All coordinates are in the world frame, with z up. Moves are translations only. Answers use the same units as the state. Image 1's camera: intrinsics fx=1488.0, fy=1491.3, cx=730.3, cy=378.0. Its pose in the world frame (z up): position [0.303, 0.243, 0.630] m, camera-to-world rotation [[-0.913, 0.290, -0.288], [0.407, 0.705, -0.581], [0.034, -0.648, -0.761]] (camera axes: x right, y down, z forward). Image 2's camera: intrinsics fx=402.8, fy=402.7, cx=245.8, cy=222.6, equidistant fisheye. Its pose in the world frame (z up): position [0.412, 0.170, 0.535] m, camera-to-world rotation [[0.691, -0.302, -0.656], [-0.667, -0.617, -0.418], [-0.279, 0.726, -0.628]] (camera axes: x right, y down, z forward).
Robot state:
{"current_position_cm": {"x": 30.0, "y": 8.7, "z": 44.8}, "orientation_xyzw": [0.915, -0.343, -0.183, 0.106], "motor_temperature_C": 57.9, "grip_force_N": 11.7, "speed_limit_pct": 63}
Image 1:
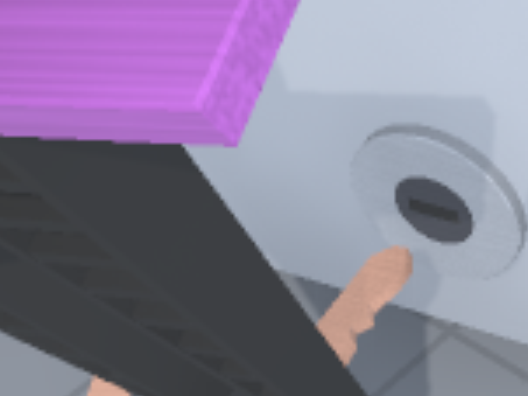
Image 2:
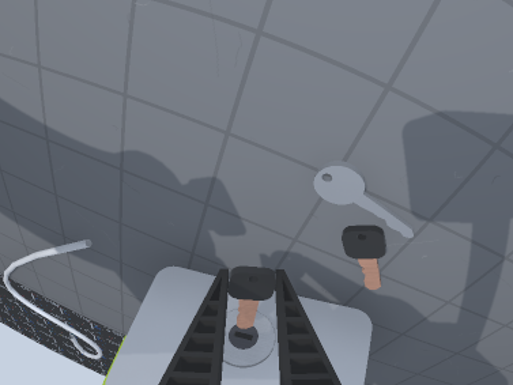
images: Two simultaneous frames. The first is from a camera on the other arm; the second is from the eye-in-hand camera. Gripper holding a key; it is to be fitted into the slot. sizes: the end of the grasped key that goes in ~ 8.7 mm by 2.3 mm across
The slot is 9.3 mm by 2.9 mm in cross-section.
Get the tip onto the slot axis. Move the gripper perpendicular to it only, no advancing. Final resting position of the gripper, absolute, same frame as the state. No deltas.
{"x": 30.0, "y": 8.7, "z": 44.8}
